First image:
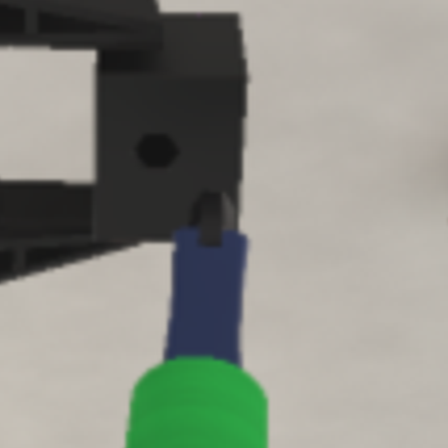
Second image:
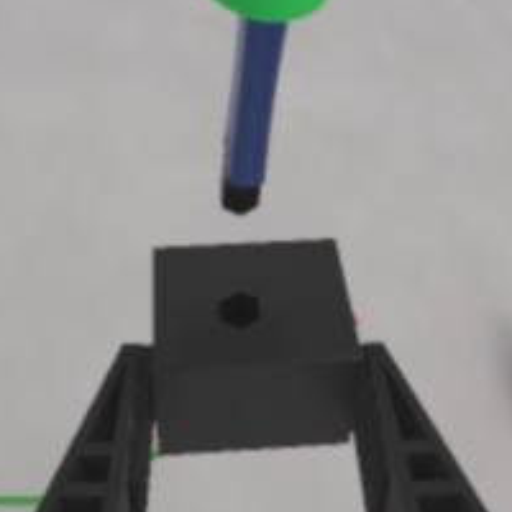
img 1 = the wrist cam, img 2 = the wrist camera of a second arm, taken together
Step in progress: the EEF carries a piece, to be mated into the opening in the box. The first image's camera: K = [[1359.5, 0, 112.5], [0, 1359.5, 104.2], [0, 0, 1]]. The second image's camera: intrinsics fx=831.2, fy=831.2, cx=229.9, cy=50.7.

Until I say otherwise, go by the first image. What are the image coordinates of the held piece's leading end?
[213, 205]
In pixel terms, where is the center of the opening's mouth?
[156, 151]
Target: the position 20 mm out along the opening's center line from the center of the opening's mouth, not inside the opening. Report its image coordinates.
[157, 240]
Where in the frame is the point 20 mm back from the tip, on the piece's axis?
[205, 315]
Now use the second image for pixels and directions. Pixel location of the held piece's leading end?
[238, 201]
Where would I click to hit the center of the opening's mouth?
[239, 308]
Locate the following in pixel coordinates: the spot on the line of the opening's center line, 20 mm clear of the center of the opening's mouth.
[242, 194]
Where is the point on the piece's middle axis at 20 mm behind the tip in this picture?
[253, 80]
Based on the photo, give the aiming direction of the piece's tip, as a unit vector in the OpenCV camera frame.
[-0.08, 0.77, 0.64]
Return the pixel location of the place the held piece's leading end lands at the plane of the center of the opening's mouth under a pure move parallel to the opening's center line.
[237, 266]
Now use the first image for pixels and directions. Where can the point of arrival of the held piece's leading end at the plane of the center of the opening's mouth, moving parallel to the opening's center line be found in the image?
[209, 154]
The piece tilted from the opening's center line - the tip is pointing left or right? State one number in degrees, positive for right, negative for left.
5
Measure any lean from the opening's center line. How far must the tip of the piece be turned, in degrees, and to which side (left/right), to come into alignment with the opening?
5 degrees, left
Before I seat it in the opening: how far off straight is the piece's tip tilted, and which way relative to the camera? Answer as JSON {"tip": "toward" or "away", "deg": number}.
{"tip": "toward", "deg": 3}
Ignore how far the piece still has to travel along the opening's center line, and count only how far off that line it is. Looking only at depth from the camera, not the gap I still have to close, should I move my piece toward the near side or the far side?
Toward the near side.
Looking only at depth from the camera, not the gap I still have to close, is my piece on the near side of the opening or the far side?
It's on the far side.
